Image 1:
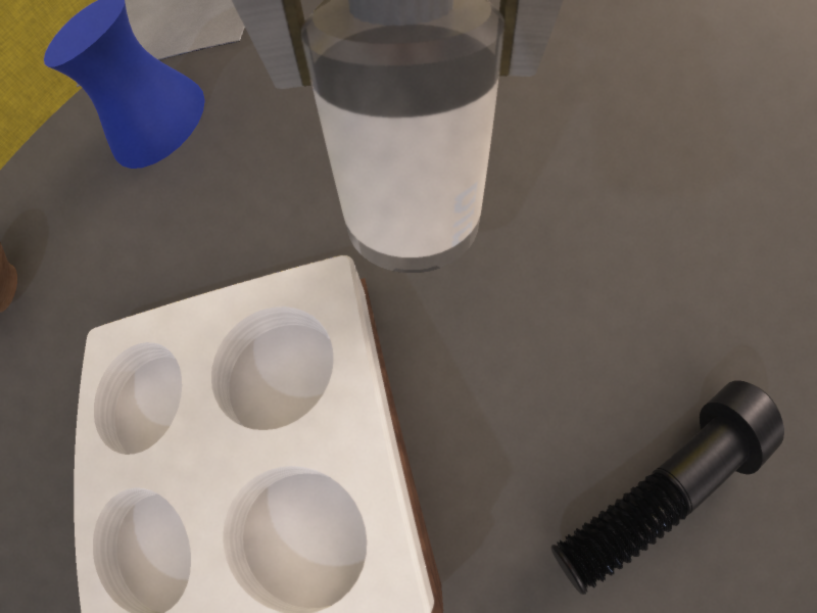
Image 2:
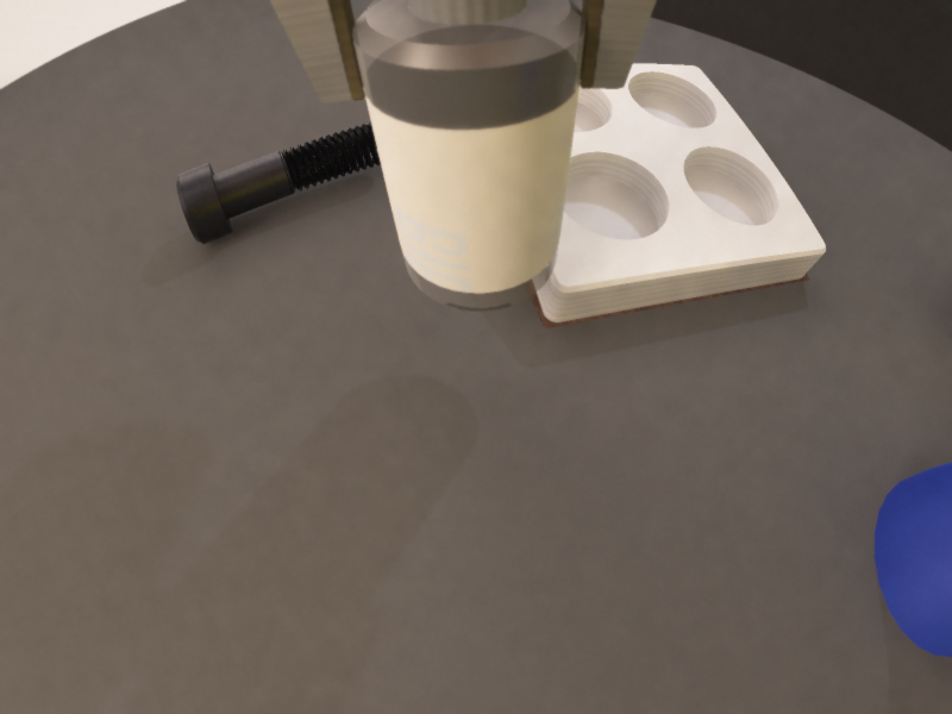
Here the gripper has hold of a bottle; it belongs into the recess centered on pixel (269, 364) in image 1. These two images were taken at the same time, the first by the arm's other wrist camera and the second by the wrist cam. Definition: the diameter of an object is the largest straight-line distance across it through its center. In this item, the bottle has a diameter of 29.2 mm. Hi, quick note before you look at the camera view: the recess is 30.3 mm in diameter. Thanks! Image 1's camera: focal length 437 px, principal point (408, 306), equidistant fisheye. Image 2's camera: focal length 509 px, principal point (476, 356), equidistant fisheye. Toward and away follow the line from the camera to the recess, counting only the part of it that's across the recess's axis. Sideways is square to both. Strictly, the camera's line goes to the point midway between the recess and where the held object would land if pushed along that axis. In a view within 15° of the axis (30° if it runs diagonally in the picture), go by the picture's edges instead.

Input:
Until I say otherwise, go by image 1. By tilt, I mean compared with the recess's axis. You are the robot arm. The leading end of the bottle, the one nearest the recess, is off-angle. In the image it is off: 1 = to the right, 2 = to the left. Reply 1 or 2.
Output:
2
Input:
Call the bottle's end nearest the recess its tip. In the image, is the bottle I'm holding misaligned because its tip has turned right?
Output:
No
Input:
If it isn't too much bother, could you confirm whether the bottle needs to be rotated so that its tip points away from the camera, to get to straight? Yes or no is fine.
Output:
No
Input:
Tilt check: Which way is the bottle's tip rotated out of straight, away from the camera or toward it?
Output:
The tip is rotated 4° away from the camera.
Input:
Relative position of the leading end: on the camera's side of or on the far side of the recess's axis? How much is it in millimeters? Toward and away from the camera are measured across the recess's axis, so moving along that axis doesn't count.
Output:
Far side, 11.7 mm
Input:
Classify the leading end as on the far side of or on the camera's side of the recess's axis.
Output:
Far side
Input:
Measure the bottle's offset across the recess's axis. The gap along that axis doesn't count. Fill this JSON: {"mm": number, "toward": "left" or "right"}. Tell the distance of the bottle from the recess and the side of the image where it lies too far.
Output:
{"mm": 42.5, "toward": "right"}
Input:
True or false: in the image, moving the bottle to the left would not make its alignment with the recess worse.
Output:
True
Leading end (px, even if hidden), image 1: (412, 222)
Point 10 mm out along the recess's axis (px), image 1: (251, 345)
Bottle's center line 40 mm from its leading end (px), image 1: (404, 66)
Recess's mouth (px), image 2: (612, 192)
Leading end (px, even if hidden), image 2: (480, 253)
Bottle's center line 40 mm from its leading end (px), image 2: (471, 72)
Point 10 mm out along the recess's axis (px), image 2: (622, 164)
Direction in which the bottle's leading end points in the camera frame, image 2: [0.04, 0.46, 0.89]
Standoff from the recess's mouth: 10.6 mm
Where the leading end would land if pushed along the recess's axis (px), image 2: (479, 283)
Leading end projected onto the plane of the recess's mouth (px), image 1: (417, 251)
